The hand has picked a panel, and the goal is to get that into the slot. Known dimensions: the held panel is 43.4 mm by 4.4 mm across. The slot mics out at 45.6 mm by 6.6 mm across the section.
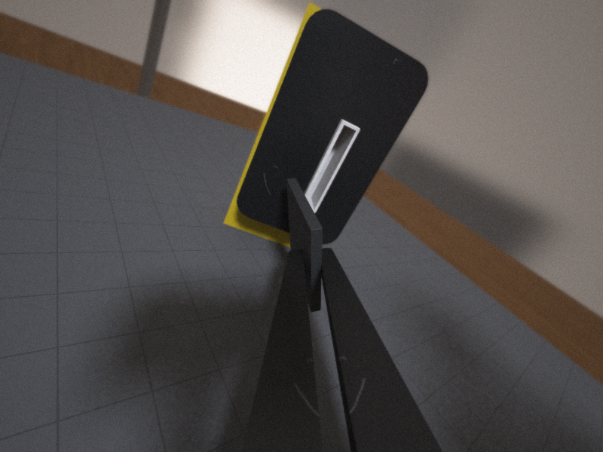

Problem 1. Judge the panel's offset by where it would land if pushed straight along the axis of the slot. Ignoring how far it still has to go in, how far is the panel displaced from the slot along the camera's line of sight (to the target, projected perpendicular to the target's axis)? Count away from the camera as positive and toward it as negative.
+19.0 mm
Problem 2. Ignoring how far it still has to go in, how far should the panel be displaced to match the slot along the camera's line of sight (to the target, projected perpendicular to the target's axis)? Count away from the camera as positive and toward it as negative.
-19.0 mm
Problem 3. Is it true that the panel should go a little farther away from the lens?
No
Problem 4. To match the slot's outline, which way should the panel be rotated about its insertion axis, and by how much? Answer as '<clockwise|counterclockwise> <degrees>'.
clockwise 27
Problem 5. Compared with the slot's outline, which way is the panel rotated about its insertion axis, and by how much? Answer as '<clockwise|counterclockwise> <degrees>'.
counterclockwise 27
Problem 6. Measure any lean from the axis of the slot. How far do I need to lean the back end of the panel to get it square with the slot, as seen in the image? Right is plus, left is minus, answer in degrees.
-9°
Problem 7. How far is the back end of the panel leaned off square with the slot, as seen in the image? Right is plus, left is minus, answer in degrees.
9°
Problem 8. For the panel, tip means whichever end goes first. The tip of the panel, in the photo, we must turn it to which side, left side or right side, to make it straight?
right
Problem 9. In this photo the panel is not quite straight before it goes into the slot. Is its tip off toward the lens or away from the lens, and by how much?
Toward the lens, 7°
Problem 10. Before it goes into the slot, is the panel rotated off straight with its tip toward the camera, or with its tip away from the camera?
It's rotated with its tip toward the camera.
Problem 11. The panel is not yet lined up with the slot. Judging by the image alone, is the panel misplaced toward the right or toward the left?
Toward the left
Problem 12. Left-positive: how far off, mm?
22.3 mm
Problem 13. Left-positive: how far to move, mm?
-22.3 mm
